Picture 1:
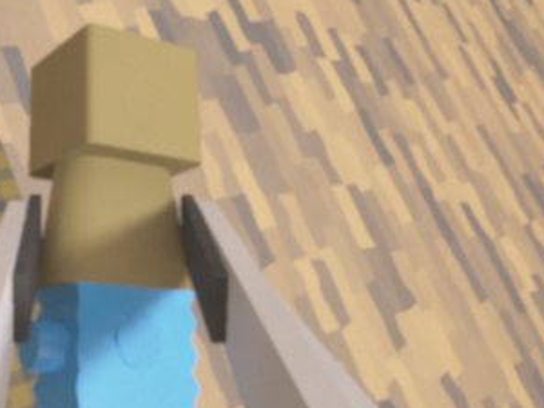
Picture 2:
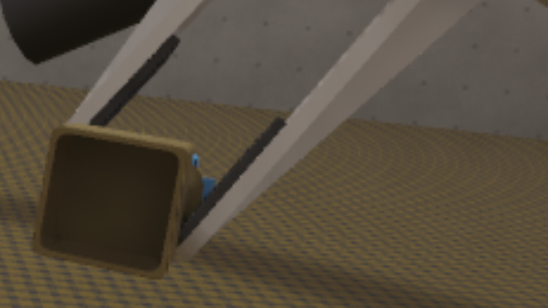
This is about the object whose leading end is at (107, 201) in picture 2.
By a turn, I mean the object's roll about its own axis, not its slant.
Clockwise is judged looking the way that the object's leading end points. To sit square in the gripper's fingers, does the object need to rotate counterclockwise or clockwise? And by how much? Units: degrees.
Counterclockwise, 30°
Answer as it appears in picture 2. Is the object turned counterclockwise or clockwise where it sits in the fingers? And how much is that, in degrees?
Counterclockwise, 30°
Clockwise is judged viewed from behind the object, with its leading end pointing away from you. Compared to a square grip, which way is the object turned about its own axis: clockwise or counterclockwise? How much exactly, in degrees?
Clockwise, 30°
